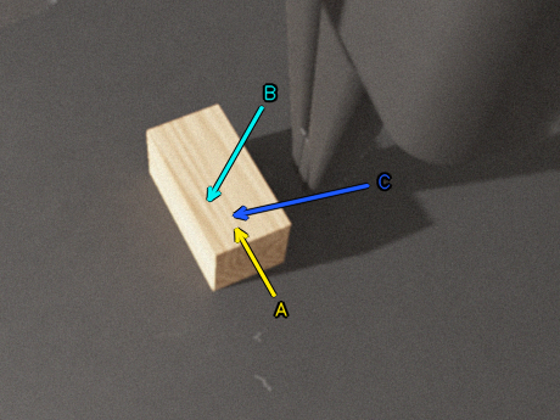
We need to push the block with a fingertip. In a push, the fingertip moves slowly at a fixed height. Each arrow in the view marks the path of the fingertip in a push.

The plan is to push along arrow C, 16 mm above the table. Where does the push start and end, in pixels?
From (367, 185) to (235, 215)

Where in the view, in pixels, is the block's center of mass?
(215, 196)

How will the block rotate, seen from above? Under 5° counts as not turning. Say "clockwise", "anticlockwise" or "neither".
clockwise
